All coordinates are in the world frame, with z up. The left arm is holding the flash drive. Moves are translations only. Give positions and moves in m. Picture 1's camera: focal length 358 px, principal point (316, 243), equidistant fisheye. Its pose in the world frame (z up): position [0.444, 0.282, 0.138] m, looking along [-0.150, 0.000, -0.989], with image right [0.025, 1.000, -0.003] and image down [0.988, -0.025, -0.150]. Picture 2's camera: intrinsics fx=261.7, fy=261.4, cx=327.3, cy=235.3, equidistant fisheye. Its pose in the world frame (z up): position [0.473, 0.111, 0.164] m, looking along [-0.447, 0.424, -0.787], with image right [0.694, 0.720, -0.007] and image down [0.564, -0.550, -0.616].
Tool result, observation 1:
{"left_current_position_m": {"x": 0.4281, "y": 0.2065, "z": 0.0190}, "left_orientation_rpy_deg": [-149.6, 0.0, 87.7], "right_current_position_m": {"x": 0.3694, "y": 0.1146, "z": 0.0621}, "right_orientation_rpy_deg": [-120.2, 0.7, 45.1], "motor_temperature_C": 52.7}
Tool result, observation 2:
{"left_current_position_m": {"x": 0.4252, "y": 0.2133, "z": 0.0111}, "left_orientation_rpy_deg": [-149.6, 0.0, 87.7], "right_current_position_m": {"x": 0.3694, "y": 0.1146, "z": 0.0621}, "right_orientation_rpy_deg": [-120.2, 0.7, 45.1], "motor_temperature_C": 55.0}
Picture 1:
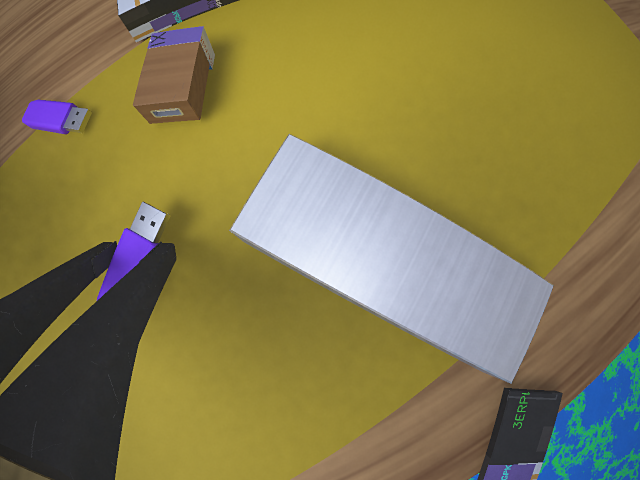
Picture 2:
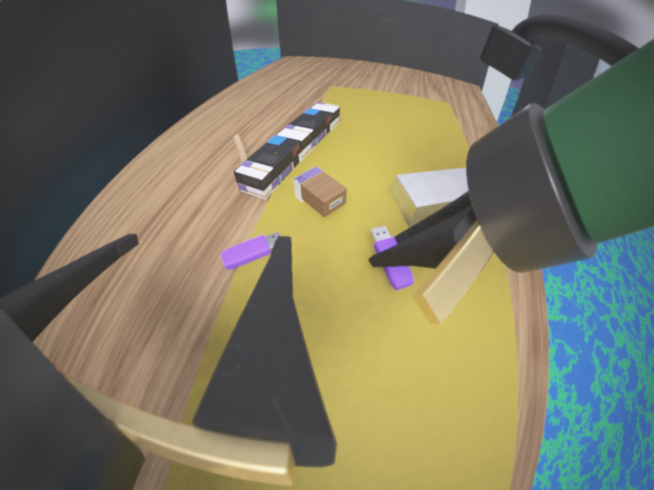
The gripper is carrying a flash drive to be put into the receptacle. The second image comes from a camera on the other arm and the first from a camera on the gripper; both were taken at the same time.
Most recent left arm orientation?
[-149.6, 0.0, 87.7]
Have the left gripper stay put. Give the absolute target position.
{"x": 0.4252, "y": 0.2133, "z": 0.0111}
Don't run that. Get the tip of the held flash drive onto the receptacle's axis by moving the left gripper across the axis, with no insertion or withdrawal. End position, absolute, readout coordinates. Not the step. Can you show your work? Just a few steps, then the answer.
Now at {"x": 0.4252, "y": 0.2133, "z": 0.0111}
Move by {"x": -0.0001, "y": -0.0030, "z": -0.0025}
x: 0.4252 - 0.0001 = 0.4251
y: 0.2133 - 0.0030 = 0.2103
z: 0.0111 - 0.0025 = 0.0086
Final answer: {"x": 0.4251, "y": 0.2103, "z": 0.0086}
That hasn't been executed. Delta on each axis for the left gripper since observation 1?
{"x": -0.0029, "y": 0.0068, "z": -0.0079}
